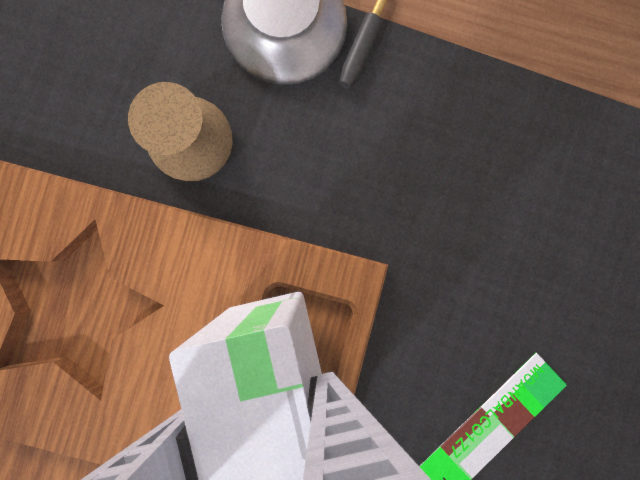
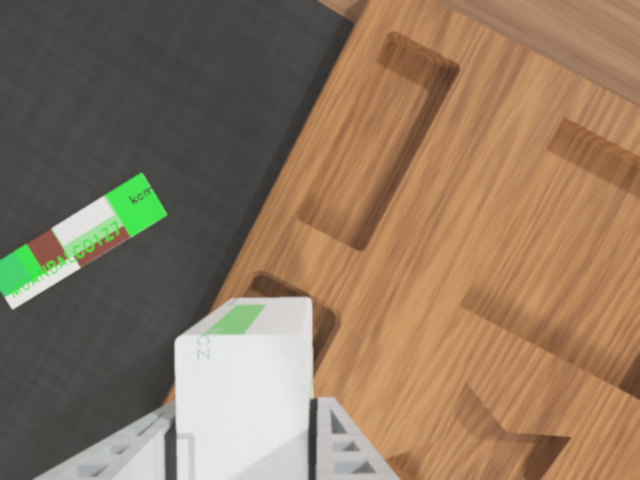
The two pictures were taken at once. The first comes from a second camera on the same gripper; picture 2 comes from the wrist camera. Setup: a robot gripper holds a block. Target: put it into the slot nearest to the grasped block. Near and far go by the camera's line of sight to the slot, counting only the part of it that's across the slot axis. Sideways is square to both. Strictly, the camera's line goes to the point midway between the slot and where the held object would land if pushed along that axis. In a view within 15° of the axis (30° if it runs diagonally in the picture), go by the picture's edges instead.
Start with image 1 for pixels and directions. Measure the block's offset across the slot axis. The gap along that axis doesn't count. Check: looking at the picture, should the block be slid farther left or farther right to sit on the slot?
Farther right
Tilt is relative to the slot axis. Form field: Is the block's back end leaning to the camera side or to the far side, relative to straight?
The back end leans 3° to the far side.
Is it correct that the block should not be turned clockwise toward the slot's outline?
No
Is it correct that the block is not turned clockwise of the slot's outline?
Yes
